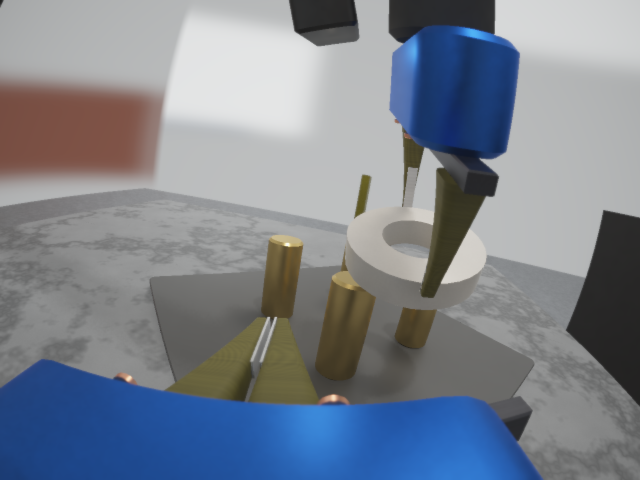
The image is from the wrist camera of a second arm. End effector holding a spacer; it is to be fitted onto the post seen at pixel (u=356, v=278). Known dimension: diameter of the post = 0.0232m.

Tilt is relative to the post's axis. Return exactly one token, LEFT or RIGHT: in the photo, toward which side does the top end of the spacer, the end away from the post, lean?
LEFT
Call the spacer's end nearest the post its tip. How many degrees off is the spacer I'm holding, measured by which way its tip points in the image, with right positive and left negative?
3.1°
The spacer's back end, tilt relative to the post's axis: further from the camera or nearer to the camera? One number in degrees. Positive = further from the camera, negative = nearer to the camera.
-19.8
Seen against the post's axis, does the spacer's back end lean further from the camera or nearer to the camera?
Nearer
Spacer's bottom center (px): (412, 262)
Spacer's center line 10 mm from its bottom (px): (416, 244)
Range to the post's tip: 14.4 cm
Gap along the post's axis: 12.7 mm
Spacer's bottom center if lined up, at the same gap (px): (361, 253)
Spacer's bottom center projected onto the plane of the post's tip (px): (406, 286)
